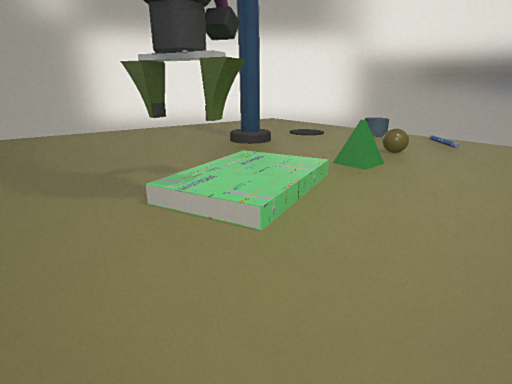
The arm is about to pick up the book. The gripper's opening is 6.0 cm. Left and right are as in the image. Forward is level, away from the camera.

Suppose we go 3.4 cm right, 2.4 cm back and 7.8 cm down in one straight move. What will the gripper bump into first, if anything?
The book
